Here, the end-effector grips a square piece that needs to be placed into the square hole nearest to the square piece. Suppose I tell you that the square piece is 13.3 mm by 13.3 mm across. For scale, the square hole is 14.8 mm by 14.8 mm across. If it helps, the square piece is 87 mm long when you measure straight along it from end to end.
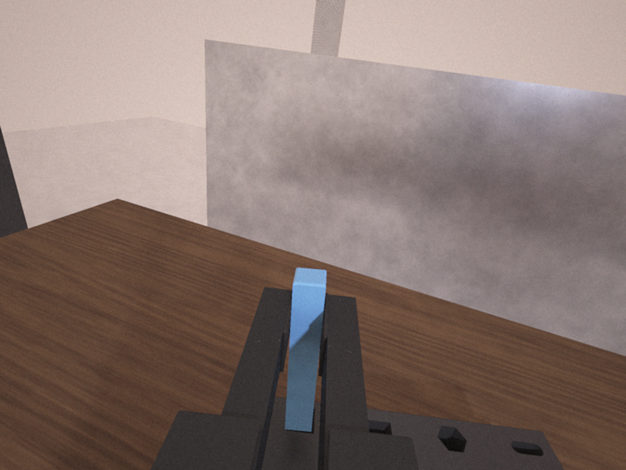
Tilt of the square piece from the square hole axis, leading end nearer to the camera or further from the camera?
nearer
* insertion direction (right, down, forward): [-0.13, 0.89, 0.44]
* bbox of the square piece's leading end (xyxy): [286, 409, 310, 431]
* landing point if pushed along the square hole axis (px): (297, 433)

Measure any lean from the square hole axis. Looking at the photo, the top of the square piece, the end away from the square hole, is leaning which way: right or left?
left
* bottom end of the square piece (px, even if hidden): (299, 419)
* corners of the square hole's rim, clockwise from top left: (289, 405), (315, 408), (313, 433), (286, 429)
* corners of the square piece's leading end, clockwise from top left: (289, 409), (310, 411), (309, 431), (286, 428)
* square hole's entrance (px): (301, 418)

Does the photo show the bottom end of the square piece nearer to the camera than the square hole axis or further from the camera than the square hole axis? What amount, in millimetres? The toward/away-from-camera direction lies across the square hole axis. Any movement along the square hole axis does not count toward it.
nearer, 8.5 mm

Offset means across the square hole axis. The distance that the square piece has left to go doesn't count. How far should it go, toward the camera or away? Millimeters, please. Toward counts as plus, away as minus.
-8.5 mm
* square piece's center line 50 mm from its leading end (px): (305, 345)
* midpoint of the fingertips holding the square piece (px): (308, 309)
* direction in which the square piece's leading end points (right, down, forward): [-0.07, 0.91, 0.41]
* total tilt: 4°
